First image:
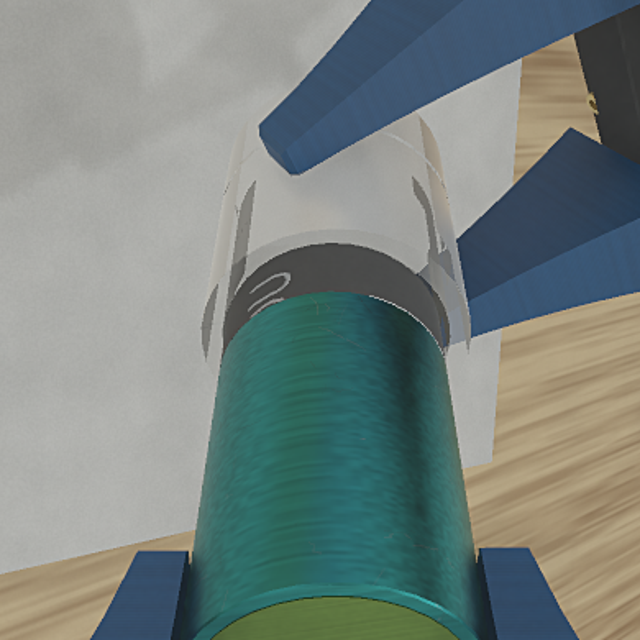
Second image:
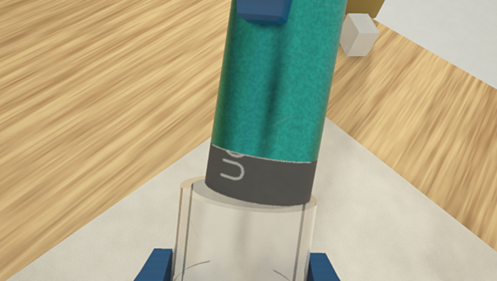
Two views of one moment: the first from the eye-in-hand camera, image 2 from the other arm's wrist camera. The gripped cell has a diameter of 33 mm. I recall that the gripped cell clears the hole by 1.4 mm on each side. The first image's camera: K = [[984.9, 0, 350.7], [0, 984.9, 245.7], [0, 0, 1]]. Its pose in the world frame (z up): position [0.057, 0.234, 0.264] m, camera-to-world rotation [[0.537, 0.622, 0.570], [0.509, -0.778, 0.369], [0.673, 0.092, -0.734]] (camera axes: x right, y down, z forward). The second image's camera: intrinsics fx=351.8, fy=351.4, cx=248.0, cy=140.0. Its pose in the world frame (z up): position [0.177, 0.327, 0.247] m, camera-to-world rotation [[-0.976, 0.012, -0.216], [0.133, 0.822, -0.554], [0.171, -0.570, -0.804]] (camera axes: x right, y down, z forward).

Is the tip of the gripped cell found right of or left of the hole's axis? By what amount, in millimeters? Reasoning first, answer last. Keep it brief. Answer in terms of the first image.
Leading end at (333, 331), hole at (336, 340)
Gap along the axis ≈ 0.8 mm
Pushed straight in, it lands at (333, 327)
Its miss has a component of 3.2 px left
Scale that way ≈ 6.38 px/mm
Offset = 3.2 / 6.38 = 0.5 mm
=> 0.5 mm left
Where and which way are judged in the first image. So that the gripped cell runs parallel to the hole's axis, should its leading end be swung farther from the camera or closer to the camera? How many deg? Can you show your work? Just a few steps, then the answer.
If it were straight, the gripped cell would be seen about 40° from end-on
It's seen about 37° from end-on
Its tail end leans 40 - 37 = 3° closer to the camera, so its leading end points farther from the camera
=> 3° closer
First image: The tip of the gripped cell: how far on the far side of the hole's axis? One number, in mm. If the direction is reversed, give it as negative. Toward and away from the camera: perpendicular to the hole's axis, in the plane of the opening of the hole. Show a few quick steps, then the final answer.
The first image: leading end at (333, 331), hole at (336, 340)
The second image: leading end at (257, 189), hole at (248, 190)
Let g be the gap along the axis, d the offset away from the first image's camera, and s the offset to the right in the first image
s ≈ -0.5 mm
In the first image it looks -1.4 mm out along the axis: 0.65 g + 0.76 d = -1.4
In the second image it looks 0.7 mm out along the axis: 0.97 g + 0.08 d - 0.23 s = 0.7
Solving: g = 0.8 mm, d = -2.5 mm
=> -2.5
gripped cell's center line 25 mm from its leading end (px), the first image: (333, 444)
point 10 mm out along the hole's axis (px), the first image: (336, 384)
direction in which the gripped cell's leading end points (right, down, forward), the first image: [-0.02, -0.54, 0.84]
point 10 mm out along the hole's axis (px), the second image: (252, 159)
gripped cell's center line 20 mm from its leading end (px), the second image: (267, 126)
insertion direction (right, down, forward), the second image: [-0.12, 0.99, 0.10]
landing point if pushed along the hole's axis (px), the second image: (256, 192)
